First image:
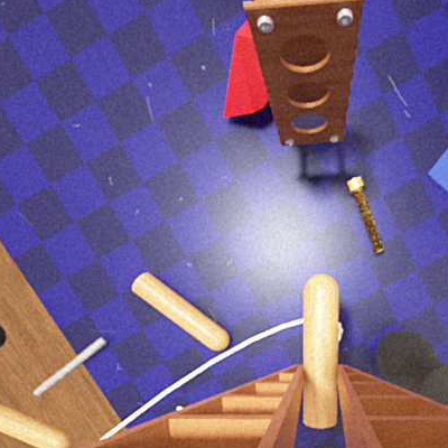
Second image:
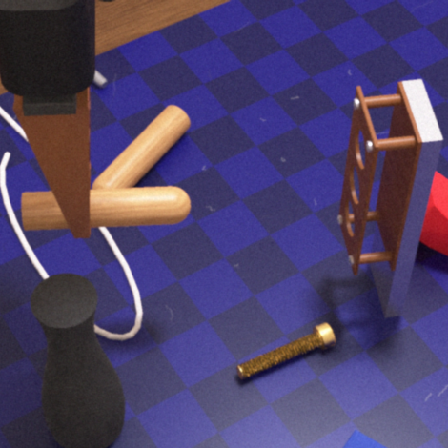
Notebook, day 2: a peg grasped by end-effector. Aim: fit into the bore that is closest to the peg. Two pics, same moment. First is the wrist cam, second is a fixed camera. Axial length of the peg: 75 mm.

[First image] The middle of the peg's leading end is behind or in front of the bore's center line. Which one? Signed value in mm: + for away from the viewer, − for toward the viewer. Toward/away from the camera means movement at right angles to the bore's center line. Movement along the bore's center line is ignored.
+1.8

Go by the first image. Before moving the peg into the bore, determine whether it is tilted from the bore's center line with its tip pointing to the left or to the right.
Right

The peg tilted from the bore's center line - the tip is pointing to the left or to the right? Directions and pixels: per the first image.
Right
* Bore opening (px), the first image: [307, 95]
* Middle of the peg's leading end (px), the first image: [321, 274]
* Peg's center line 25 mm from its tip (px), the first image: [320, 325]
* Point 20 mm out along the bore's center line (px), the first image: [311, 145]
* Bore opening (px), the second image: [354, 184]
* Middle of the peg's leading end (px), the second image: [190, 204]
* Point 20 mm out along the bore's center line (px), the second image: [312, 188]
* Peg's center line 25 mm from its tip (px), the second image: [135, 206]
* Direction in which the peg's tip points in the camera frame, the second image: [1.00, -0.05, 0.08]
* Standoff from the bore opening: 77.0 mm
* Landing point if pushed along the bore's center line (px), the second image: [354, 185]
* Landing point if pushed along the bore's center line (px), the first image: [306, 98]

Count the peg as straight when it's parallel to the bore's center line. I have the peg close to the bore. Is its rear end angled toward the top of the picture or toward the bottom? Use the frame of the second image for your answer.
Top

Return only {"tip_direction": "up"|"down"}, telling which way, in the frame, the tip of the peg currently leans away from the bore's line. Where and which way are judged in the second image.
{"tip_direction": "down"}

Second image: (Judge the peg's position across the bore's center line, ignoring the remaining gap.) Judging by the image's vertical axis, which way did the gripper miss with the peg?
Down
